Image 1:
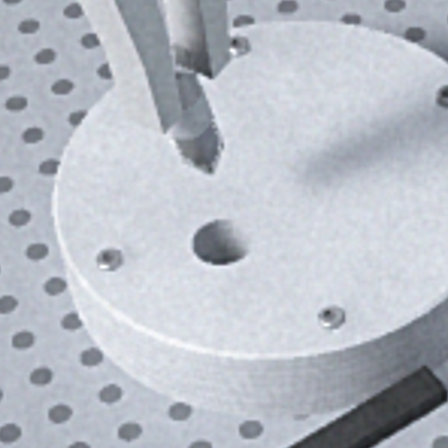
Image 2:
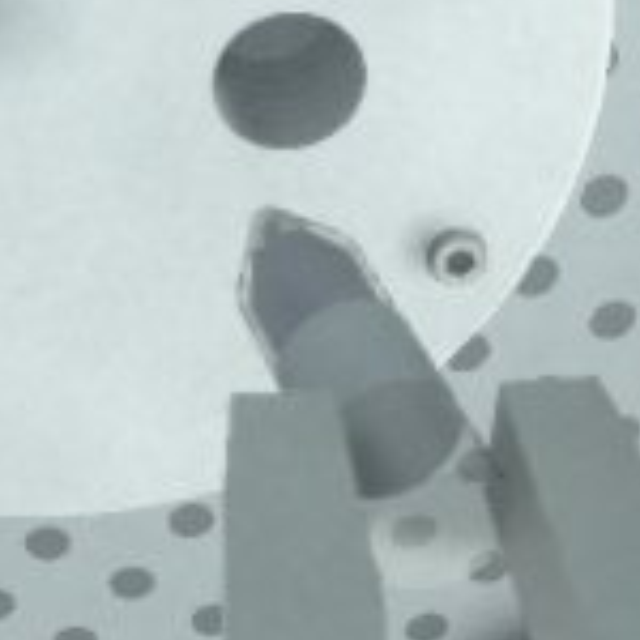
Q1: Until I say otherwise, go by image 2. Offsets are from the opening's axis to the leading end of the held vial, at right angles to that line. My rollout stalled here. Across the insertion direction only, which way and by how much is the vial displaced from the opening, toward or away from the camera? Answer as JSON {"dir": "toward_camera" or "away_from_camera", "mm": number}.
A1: {"dir": "away_from_camera", "mm": 2}
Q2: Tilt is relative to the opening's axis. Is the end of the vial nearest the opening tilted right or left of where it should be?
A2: left
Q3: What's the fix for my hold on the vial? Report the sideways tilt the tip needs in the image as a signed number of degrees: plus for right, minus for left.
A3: 10.3°
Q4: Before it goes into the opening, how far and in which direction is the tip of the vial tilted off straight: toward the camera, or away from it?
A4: 3.3° toward the camera
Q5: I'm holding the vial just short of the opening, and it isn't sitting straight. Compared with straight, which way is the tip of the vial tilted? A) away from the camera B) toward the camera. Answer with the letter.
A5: B
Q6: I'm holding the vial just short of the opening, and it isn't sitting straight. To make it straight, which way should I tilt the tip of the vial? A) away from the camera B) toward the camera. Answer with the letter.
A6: A
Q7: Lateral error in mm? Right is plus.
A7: -5 mm
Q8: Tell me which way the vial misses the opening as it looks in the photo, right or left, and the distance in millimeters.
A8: Left, 5 millimeters
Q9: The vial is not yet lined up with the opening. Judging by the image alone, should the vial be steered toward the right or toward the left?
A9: Toward the right
